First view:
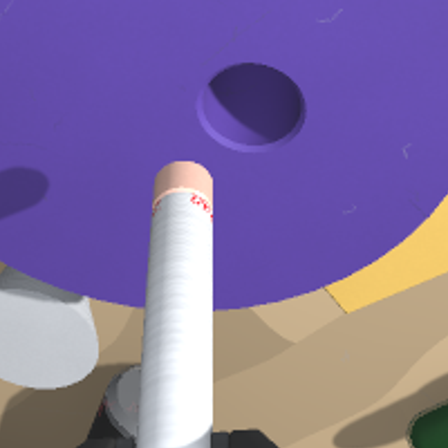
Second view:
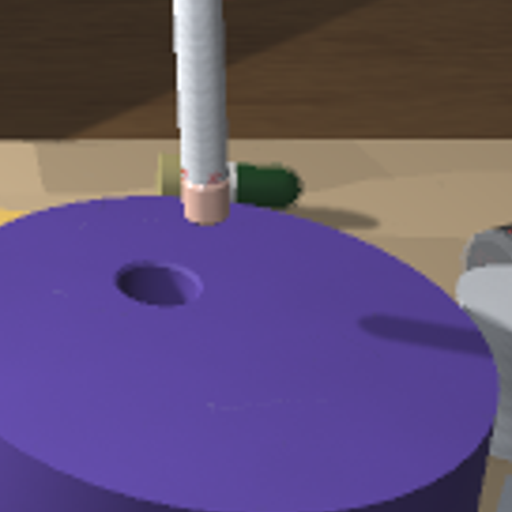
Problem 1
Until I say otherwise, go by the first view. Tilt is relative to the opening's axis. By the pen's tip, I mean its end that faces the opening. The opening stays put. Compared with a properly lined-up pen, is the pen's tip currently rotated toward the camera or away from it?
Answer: The tip is rotated 6° away from the camera.
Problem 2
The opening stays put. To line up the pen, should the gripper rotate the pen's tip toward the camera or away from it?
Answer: Rotate the tip 6° toward the camera.
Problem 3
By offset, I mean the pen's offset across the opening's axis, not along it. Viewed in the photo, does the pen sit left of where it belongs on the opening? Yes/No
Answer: Yes
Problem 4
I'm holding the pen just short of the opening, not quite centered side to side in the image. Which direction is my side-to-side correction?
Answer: Rightward.
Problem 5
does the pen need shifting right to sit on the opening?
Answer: yes
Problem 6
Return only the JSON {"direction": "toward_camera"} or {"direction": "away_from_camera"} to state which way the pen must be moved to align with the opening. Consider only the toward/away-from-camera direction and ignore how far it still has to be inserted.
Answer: {"direction": "toward_camera"}
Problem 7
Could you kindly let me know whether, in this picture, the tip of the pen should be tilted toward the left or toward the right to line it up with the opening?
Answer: The tip should be tilted toward the right.
